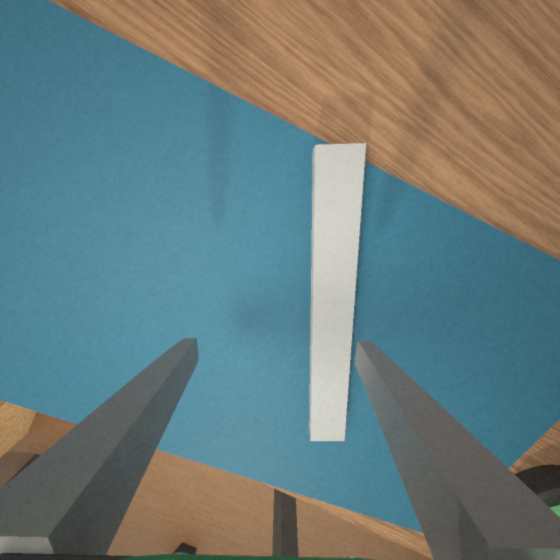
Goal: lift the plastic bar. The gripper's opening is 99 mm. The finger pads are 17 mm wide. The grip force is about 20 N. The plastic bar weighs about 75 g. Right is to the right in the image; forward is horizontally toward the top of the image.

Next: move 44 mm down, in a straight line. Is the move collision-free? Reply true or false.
false

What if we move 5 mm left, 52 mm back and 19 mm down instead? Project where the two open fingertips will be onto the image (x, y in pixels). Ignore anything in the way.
(206, 393) and (335, 395)

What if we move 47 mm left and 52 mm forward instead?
(104, 269) and (280, 272)
